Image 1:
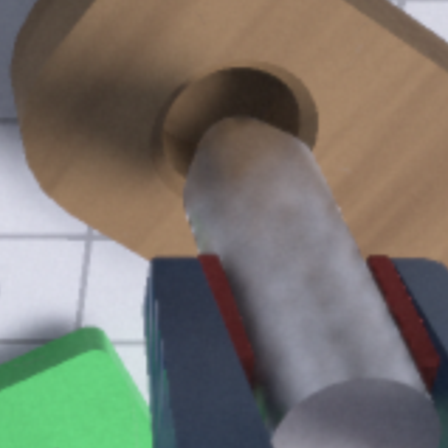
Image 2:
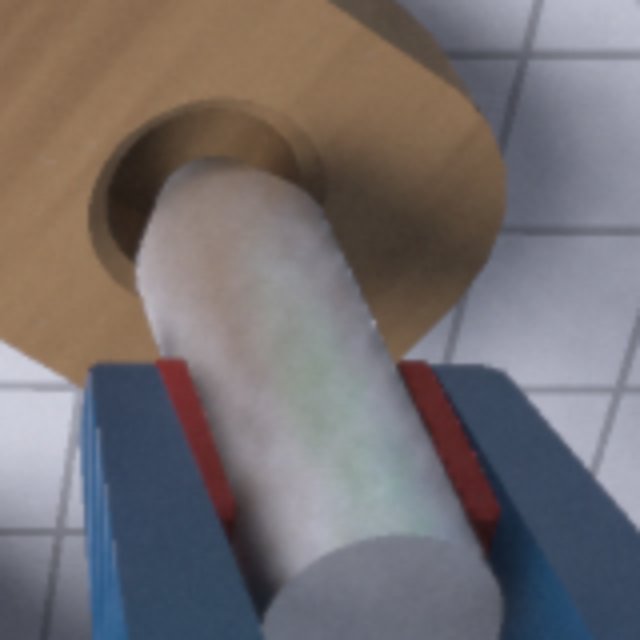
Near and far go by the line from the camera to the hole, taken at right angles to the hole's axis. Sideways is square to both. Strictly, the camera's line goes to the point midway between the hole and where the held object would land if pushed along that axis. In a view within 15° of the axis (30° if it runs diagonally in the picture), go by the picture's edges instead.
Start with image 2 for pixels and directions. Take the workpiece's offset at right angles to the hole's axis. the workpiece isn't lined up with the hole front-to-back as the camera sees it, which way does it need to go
back, away from the camera
